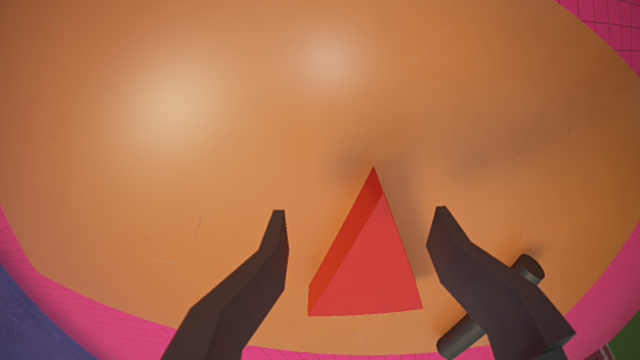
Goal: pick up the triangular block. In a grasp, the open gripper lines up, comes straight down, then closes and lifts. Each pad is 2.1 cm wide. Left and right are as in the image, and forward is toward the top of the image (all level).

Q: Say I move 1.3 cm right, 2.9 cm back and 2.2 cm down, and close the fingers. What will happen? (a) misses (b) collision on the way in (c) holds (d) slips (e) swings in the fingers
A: c

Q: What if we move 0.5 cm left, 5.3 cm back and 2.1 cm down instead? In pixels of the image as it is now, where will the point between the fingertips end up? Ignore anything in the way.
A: (339, 276)

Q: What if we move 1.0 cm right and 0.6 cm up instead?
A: (390, 239)
